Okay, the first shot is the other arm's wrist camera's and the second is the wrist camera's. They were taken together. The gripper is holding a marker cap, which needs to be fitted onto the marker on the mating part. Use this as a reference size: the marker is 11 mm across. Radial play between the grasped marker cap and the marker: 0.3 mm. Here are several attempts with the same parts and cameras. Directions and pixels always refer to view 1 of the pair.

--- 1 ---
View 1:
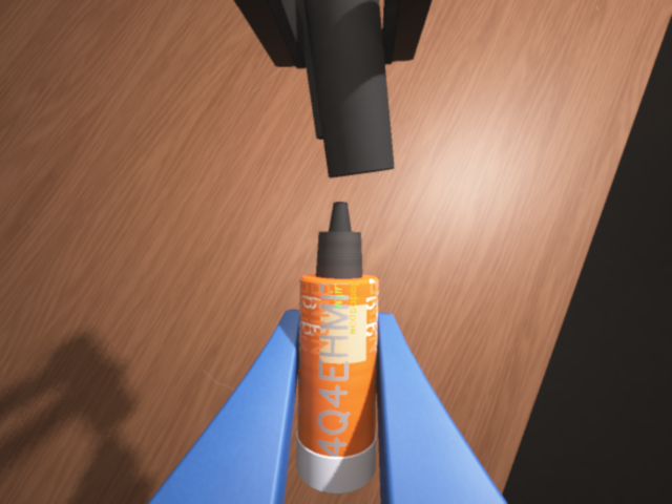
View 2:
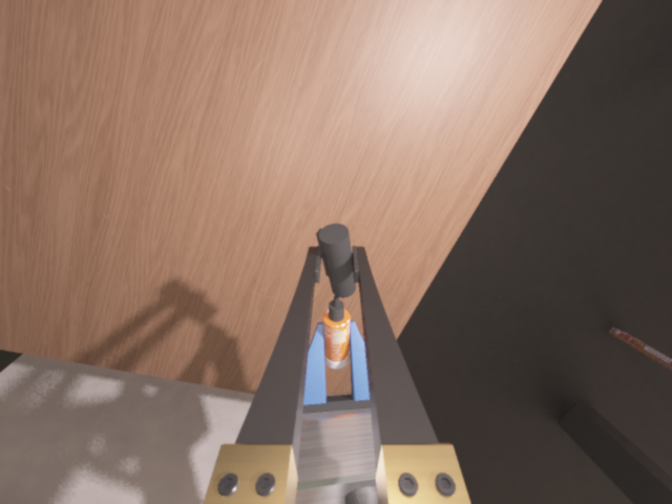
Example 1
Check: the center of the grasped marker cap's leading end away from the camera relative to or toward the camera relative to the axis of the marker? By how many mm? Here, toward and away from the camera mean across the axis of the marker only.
0.0 mm
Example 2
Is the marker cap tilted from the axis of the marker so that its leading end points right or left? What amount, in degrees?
8.3° right
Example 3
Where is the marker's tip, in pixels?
(340, 202)
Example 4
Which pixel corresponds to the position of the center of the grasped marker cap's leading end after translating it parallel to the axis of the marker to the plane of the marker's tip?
(360, 202)

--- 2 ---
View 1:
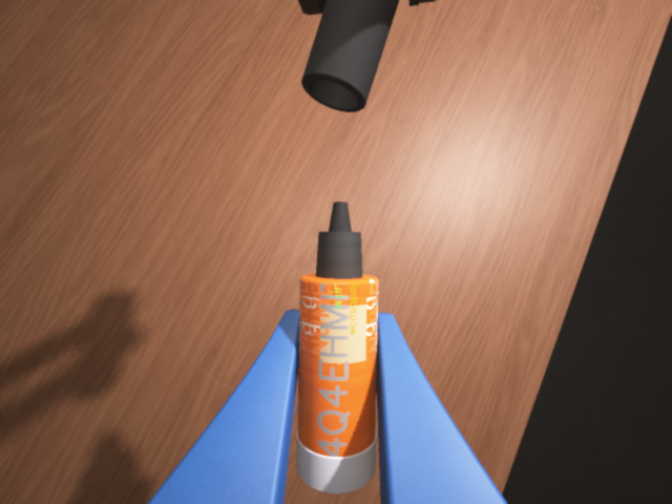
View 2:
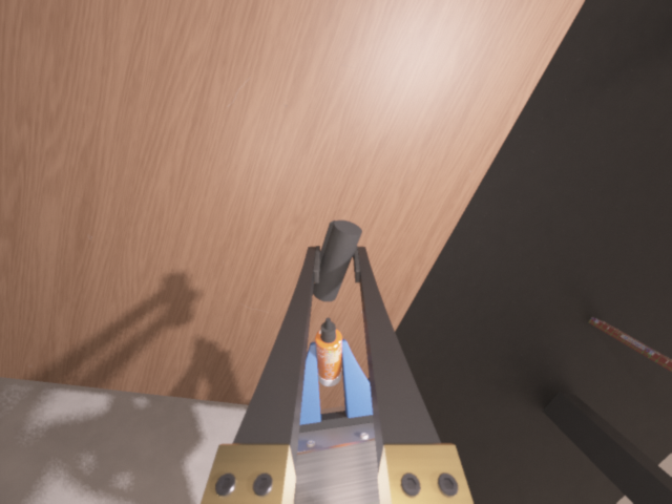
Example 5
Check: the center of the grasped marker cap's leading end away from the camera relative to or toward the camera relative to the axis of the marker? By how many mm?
1.5 mm toward
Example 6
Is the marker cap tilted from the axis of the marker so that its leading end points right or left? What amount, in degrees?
17.0° left
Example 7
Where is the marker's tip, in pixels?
(340, 202)
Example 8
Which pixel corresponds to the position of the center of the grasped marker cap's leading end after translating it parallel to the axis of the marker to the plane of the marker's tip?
(331, 201)

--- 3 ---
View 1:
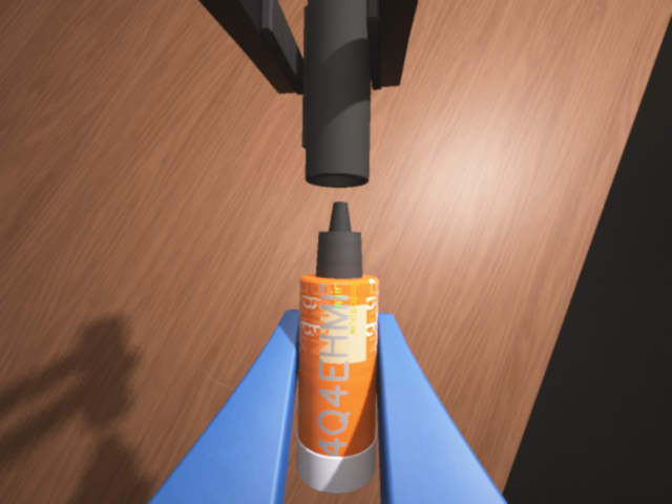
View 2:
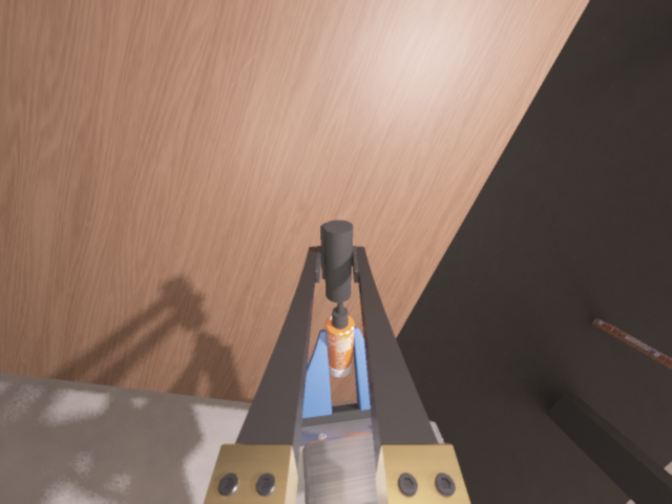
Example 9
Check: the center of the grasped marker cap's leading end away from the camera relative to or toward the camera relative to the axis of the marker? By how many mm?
1.9 mm away
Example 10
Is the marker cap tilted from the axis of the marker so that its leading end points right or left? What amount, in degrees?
0.0°
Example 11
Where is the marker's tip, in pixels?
(340, 202)
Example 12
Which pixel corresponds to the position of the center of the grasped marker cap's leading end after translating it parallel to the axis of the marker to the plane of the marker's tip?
(336, 203)

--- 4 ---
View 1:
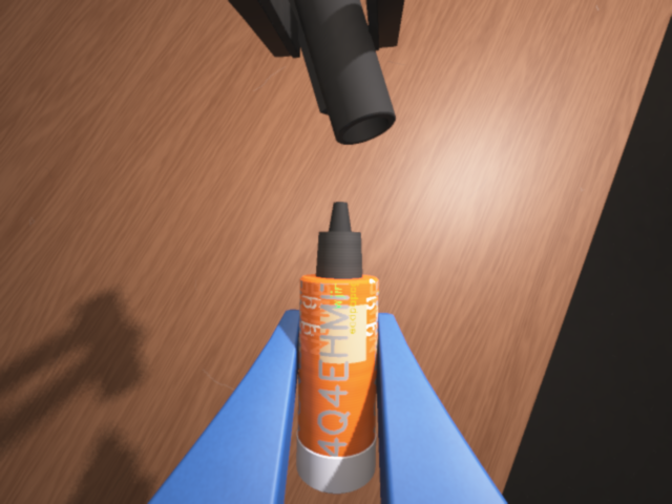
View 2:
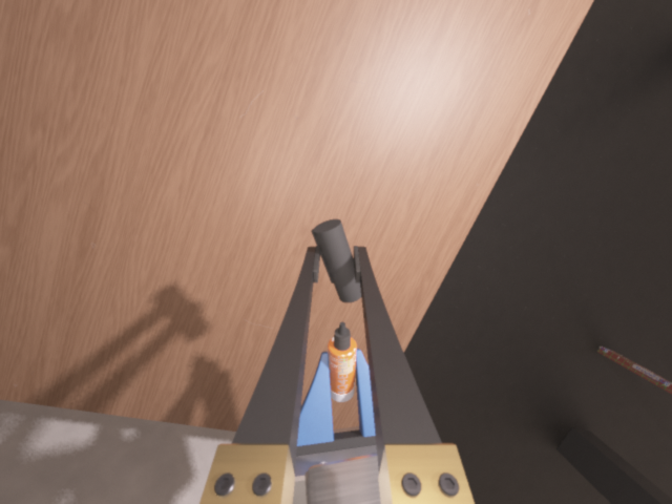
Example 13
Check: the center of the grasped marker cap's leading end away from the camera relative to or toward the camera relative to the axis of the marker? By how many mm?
3.9 mm away
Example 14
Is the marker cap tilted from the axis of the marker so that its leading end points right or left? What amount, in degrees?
17.6° right
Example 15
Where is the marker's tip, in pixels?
(340, 202)
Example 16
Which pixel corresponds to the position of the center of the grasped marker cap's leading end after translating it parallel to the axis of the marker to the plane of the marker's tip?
(364, 205)

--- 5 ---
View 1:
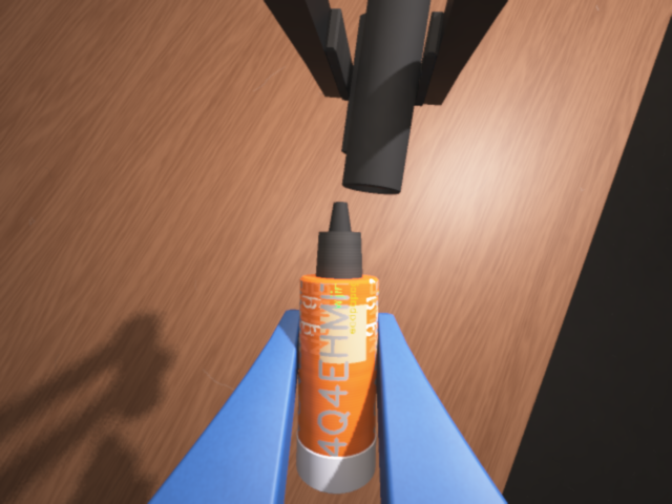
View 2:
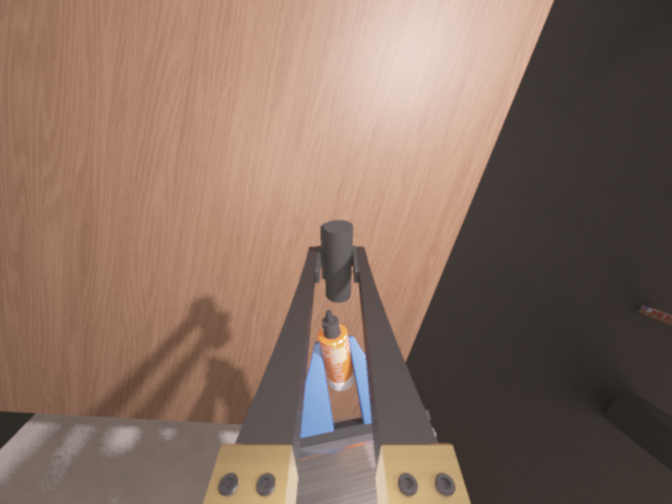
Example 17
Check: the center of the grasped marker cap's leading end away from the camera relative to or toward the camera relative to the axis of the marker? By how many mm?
8.5 mm away
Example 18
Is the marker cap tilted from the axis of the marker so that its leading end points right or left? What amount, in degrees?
7.2° left
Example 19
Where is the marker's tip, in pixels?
(340, 202)
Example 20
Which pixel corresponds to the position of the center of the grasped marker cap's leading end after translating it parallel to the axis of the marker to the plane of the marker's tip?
(370, 207)
